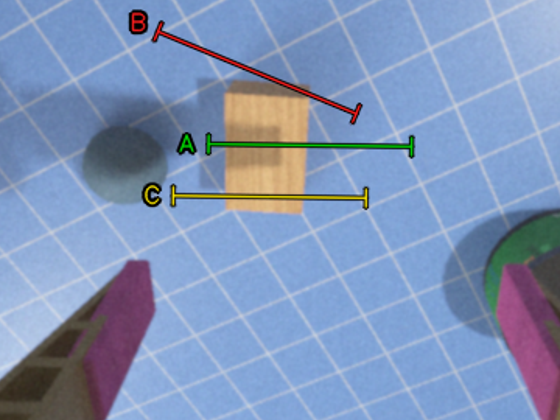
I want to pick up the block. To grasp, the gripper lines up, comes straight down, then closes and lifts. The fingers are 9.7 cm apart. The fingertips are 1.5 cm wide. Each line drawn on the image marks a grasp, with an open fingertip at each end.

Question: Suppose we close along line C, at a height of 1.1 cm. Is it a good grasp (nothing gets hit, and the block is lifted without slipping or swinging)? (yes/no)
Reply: yes
